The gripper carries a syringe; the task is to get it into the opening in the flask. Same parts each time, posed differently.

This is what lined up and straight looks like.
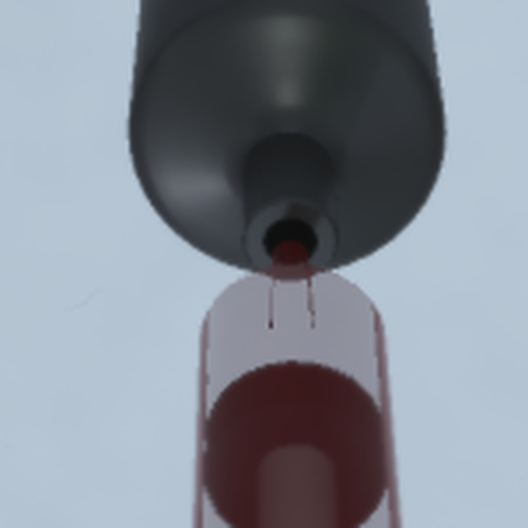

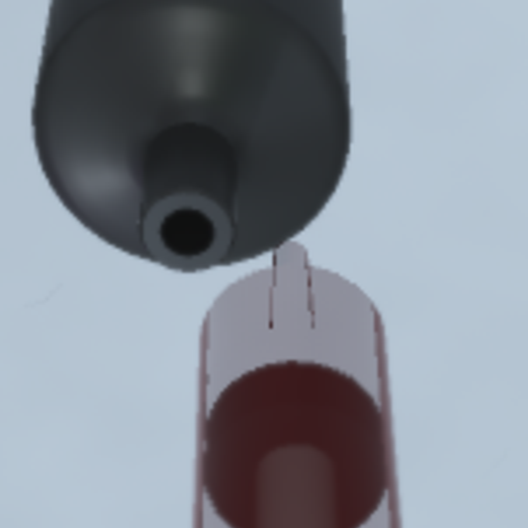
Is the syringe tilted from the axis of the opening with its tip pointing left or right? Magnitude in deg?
0°
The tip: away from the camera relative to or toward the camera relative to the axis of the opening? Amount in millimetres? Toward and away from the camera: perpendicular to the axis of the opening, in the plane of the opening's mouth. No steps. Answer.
0 mm
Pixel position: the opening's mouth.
(187, 232)
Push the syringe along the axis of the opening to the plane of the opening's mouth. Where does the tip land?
(290, 237)
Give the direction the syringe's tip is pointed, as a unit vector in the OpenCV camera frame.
[-0.05, -0.64, 0.77]
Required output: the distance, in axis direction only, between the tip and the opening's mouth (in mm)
3

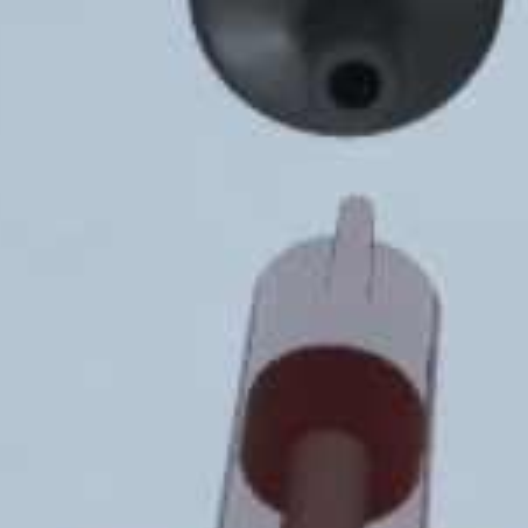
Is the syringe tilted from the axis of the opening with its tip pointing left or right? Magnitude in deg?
6° right
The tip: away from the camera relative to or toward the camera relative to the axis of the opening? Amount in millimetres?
7 mm away
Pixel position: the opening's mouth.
(354, 85)
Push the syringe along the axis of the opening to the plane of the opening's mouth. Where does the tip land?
(352, 147)
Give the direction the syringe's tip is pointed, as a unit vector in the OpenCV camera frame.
[0.05, -0.71, 0.70]
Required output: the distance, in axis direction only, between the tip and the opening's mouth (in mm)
12

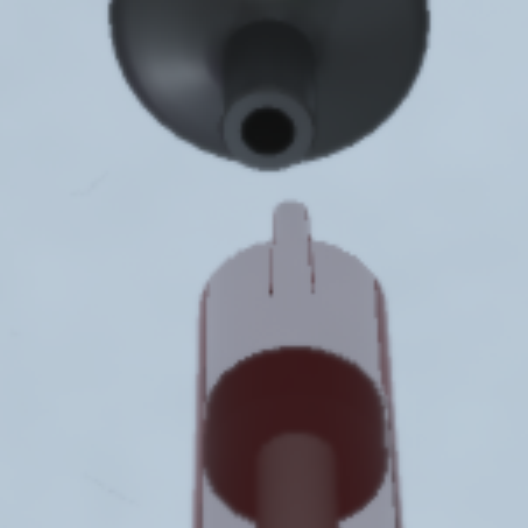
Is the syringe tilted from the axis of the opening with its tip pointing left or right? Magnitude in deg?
1° left
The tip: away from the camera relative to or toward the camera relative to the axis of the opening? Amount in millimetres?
4 mm away
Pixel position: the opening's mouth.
(268, 131)
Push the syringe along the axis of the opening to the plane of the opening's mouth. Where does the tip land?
(291, 164)
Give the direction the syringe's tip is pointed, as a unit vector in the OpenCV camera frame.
[-0.05, -0.70, 0.71]
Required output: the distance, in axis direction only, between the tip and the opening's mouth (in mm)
9

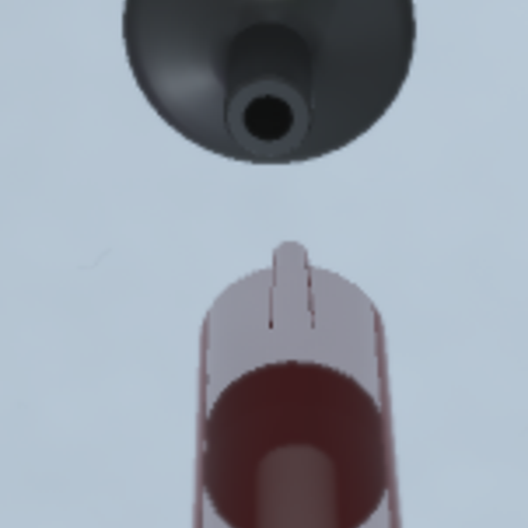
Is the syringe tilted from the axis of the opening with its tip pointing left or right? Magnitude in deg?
1° left
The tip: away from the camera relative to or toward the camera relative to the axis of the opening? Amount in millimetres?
0 mm
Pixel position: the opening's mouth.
(268, 118)
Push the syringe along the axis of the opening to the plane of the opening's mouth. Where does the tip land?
(290, 123)
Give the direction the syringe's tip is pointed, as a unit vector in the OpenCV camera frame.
[-0.05, -0.64, 0.77]
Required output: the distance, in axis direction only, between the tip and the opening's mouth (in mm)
27

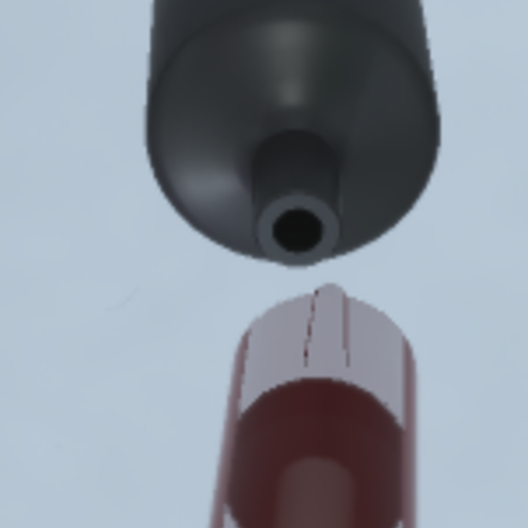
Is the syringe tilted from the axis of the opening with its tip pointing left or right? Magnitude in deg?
4° right
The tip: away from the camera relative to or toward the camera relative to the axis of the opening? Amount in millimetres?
3 mm toward
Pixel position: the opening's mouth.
(298, 230)
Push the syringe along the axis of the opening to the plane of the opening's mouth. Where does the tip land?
(324, 205)
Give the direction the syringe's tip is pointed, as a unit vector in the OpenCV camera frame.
[0.01, -0.56, 0.83]
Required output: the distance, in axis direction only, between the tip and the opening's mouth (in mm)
18

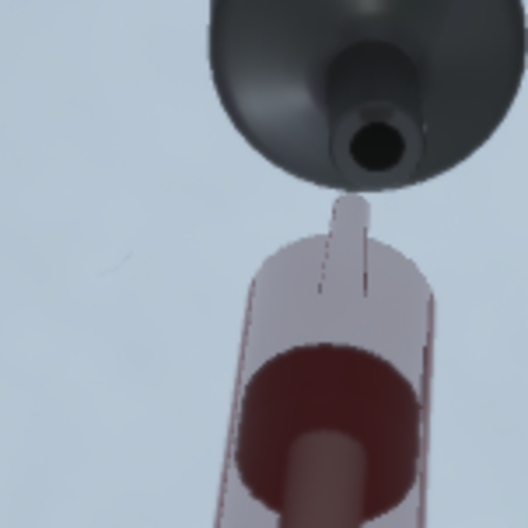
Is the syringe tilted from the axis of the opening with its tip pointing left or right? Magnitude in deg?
6° right
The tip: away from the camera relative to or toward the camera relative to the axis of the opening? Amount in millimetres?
2 mm away
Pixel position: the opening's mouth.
(377, 147)
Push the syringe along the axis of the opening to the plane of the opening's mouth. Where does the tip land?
(348, 169)
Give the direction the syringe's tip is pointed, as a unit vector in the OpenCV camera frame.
[0.04, -0.71, 0.70]
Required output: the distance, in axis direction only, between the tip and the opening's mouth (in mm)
7

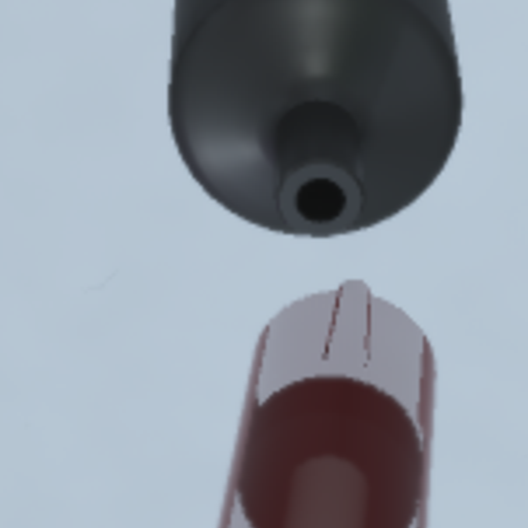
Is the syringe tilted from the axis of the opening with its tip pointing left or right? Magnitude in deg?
5° right
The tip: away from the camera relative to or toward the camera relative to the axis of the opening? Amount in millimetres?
1 mm toward
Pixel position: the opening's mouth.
(320, 200)
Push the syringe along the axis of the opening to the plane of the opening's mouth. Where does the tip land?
(347, 189)
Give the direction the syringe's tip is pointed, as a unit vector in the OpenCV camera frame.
[0.05, -0.57, 0.82]
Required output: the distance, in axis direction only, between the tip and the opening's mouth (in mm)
20
